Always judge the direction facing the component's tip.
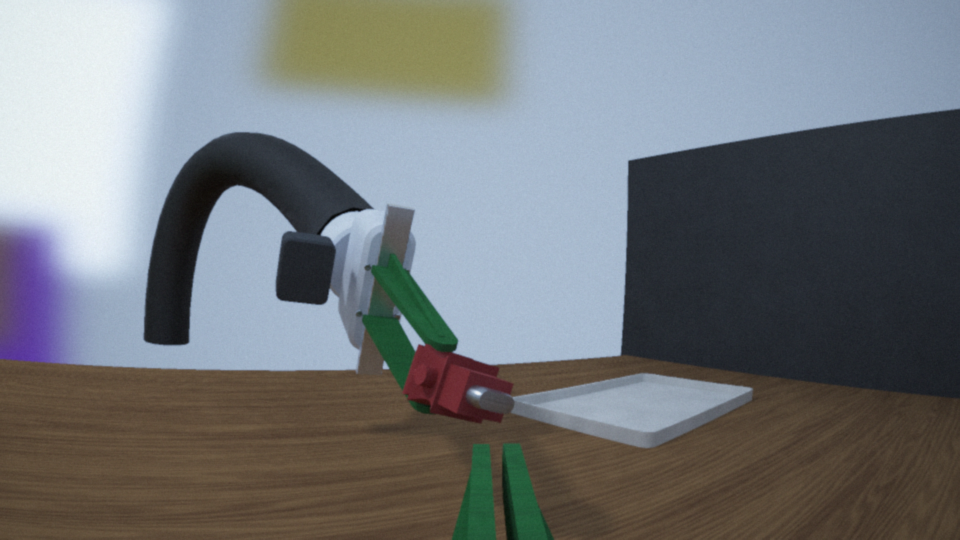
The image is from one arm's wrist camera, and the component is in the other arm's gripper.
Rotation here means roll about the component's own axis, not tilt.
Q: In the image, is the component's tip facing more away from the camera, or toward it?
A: toward
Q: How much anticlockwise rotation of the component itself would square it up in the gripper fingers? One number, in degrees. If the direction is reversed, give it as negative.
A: 16
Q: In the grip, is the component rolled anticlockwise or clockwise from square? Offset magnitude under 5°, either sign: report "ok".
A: clockwise
